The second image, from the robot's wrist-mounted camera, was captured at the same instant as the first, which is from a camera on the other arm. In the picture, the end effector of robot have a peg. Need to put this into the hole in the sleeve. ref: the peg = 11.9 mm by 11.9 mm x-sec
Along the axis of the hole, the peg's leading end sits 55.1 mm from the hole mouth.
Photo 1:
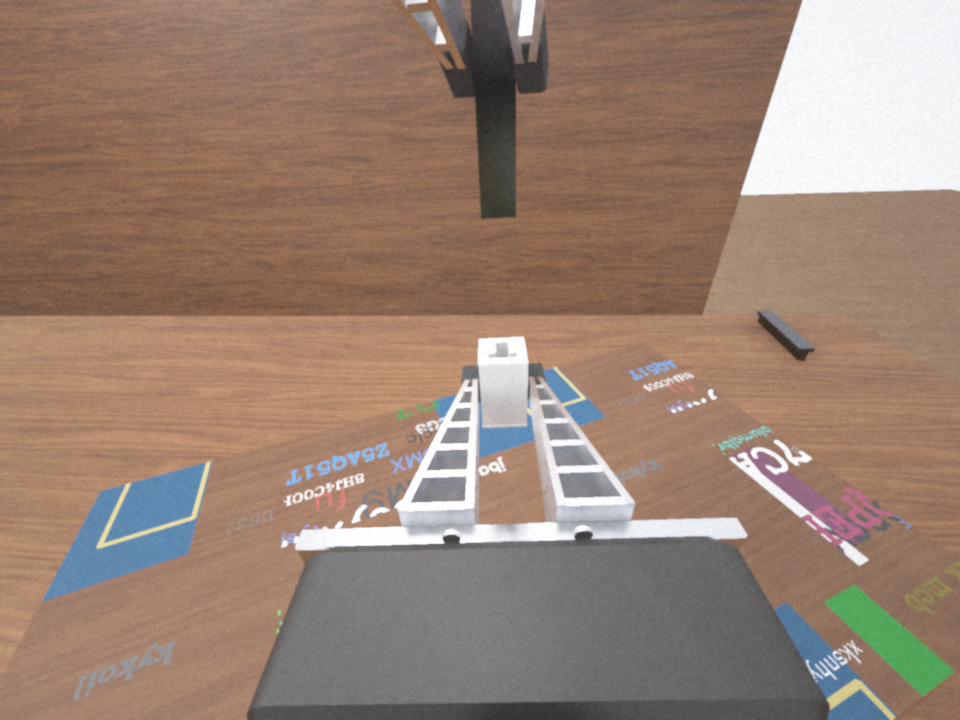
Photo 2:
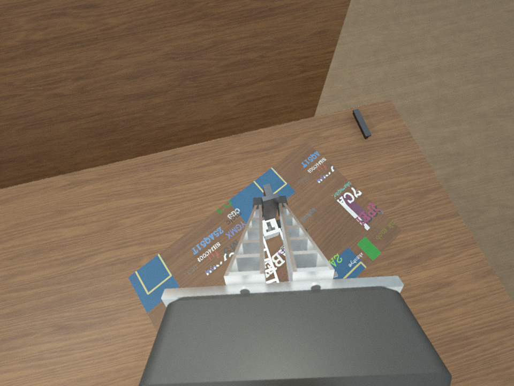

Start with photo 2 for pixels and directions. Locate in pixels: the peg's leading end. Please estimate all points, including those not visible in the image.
(268, 214)

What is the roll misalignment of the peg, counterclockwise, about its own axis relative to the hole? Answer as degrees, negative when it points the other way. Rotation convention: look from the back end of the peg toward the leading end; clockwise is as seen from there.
-2

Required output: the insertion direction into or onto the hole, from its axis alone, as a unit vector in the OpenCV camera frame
[0.06, 0.34, 0.94]

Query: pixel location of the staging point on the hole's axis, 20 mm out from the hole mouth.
(269, 223)

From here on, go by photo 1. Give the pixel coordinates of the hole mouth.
(502, 349)

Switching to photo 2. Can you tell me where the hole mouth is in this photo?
(269, 226)

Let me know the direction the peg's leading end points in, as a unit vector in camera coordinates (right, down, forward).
[0.06, 0.34, 0.94]

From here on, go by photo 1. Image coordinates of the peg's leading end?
(498, 213)

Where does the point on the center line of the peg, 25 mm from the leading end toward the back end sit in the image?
(496, 131)

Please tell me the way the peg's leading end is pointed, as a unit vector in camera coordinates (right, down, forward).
[0.05, 0.83, 0.56]

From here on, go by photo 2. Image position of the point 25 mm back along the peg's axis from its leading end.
(268, 207)

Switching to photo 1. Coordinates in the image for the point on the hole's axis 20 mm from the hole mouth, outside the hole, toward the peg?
(501, 307)

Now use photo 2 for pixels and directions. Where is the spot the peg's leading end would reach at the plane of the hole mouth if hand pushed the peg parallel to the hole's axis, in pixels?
(268, 224)

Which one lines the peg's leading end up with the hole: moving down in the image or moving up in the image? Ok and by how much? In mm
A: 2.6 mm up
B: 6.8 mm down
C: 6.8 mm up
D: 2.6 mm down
D

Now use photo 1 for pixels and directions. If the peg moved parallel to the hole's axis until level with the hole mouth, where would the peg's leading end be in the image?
(501, 346)
